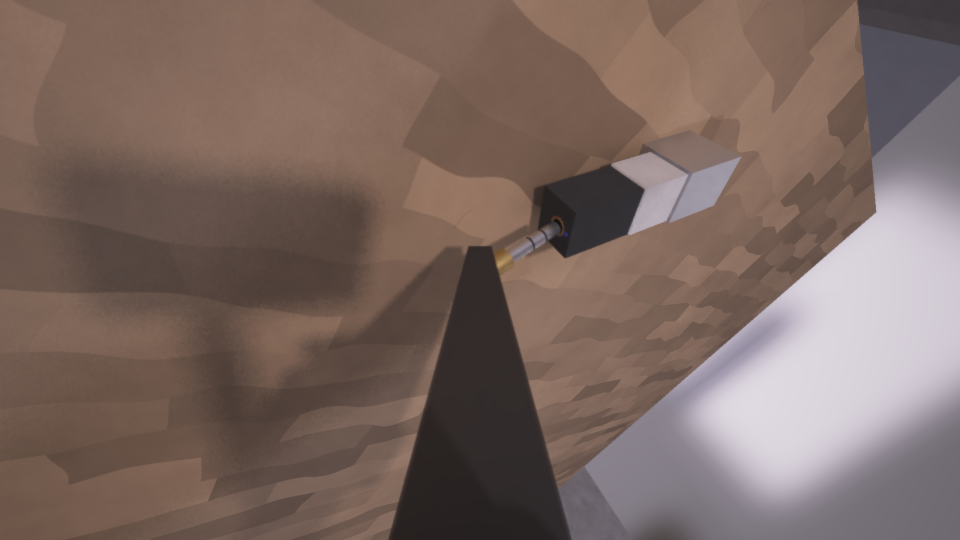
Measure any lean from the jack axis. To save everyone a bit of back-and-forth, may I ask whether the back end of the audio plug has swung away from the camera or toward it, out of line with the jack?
Toward
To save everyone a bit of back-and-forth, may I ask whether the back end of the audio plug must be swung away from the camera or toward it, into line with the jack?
Away
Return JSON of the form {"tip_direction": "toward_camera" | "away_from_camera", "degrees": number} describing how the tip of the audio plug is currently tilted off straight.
{"tip_direction": "away_from_camera", "degrees": 4}
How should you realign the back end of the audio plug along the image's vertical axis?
Tilt it up
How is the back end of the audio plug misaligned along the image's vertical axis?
Tilted down
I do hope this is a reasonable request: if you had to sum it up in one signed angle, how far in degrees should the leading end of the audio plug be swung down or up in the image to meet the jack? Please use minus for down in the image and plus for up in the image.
-11°
